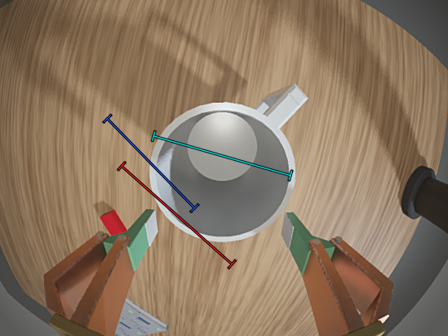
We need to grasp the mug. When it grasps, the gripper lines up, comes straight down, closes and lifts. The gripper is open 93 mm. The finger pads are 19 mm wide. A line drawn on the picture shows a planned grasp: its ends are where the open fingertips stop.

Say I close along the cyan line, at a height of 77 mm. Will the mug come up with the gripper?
Yes
